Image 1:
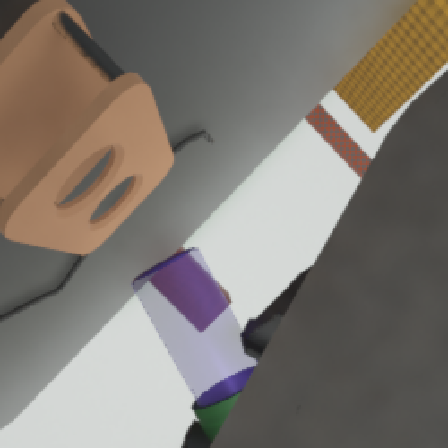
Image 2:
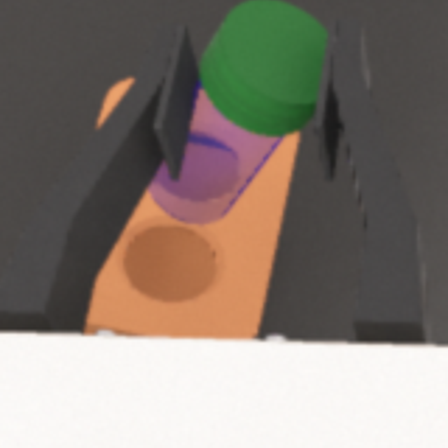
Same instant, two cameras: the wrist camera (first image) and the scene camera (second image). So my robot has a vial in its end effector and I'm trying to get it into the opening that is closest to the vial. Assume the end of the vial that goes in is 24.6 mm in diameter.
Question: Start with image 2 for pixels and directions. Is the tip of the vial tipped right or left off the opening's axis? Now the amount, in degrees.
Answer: 17° left
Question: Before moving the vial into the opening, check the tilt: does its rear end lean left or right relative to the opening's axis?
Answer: Right
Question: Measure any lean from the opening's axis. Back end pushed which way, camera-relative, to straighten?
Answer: Away from the camera.
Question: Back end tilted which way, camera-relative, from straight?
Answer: Toward the camera.
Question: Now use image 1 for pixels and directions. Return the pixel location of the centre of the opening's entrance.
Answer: [90, 182]
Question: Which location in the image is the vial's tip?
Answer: [163, 264]
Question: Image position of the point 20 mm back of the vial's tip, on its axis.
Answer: [193, 319]
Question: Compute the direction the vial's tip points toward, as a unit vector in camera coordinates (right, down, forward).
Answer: [-0.47, -0.87, -0.10]
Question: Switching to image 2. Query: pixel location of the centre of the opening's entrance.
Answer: [170, 259]
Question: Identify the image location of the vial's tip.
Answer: [188, 185]
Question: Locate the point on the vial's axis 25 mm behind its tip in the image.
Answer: [225, 131]
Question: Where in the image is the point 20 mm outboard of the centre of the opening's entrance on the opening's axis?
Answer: [176, 215]
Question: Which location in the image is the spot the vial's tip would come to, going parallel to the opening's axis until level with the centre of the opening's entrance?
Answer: [177, 261]
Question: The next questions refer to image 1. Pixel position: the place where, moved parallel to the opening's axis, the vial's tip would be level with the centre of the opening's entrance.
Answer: [85, 187]
